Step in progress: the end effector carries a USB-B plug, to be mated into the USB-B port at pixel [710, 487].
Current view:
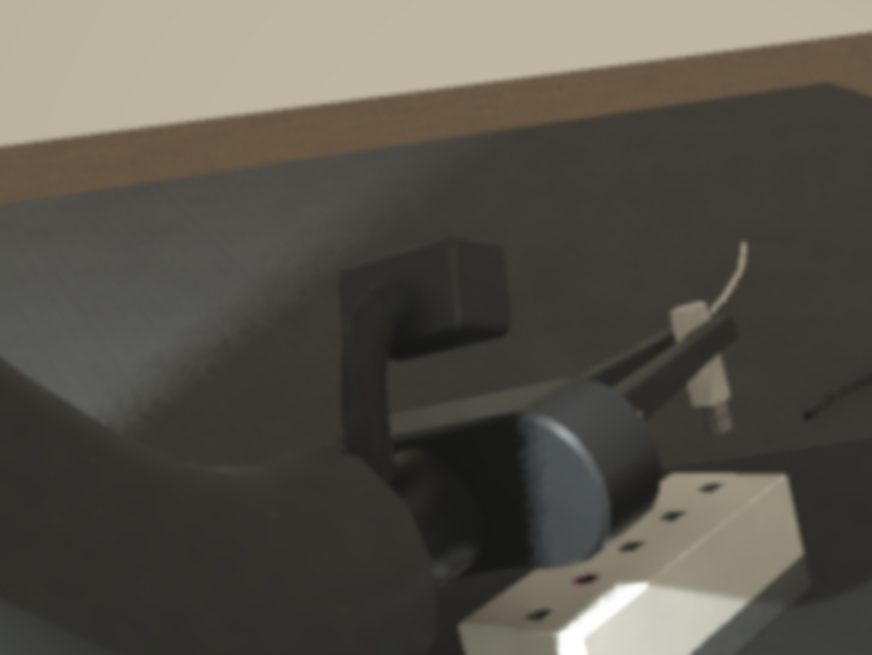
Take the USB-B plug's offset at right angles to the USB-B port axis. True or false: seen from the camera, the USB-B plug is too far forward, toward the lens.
False
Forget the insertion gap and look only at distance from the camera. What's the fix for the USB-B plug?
Move it toward the camera.
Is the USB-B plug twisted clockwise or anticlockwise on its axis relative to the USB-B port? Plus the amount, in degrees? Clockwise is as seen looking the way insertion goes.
Hard to tell from this view: somewhere between 26° clockwise and 30° anticlockwise. A closer look or another angle would help.
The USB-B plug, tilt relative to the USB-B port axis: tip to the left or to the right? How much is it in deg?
1° right
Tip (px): [719, 432]
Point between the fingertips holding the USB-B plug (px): [704, 332]
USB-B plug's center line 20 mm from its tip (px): [706, 382]
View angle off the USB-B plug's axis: 80°
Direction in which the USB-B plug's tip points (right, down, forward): [0.25, 0.97, 0.08]
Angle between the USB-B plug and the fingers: 97°
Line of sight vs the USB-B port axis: 71°
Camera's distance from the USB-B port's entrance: 58.1 cm
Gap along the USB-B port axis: 12.2 mm
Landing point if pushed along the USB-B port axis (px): [725, 462]
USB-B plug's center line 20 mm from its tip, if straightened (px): [708, 383]
